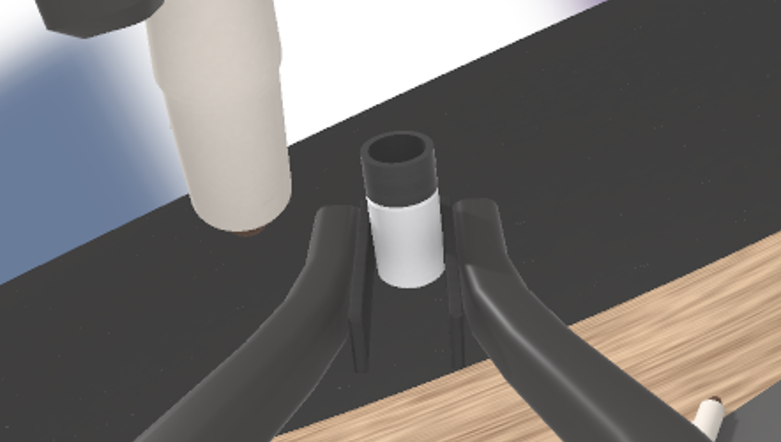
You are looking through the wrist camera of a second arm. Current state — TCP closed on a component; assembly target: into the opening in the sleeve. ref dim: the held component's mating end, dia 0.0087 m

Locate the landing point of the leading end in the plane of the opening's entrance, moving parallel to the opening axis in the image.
(255, 251)
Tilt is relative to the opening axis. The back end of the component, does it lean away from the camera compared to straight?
No
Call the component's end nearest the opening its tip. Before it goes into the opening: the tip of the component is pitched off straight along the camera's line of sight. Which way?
Away from the lens
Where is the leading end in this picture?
(247, 218)
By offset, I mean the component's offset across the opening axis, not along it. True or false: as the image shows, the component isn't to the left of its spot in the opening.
False
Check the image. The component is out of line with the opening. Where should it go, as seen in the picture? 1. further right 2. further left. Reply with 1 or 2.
1
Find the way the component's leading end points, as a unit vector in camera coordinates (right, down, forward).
[-0.08, 0.67, 0.74]
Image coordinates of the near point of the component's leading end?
(248, 236)
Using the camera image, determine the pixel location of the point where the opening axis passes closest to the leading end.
(393, 118)
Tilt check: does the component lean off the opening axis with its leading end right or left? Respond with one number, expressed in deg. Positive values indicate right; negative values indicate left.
-4.0
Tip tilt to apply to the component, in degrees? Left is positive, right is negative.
-4.0°
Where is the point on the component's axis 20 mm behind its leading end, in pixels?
(226, 111)
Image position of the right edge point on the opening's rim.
(425, 143)
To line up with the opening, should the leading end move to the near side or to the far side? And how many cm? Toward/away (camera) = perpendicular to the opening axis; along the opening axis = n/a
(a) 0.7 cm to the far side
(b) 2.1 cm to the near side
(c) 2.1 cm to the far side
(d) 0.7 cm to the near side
c
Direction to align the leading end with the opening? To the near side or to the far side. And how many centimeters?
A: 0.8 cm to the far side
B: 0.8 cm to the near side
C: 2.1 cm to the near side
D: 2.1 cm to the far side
D
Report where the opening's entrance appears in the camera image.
(396, 148)
